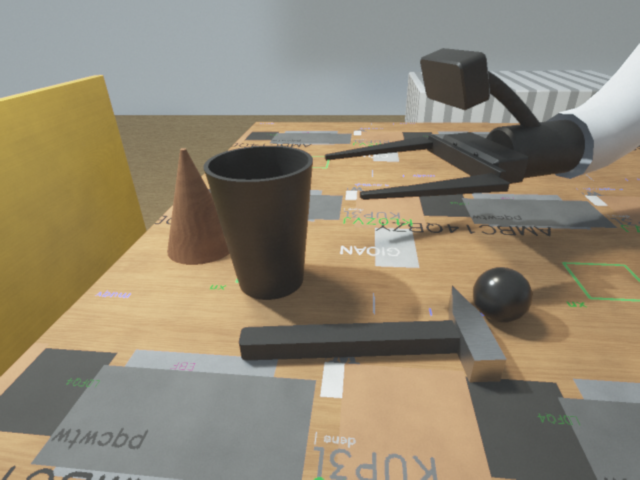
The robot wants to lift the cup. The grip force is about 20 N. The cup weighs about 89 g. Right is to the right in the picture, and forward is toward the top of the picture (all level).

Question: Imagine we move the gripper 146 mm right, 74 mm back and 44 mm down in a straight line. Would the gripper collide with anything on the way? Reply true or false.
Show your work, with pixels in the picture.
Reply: Path of the gripper's tip: (340, 174) to (533, 258)
Height above the table: 91 mm to 47 mm
Nothing is in the way.
Answer: false
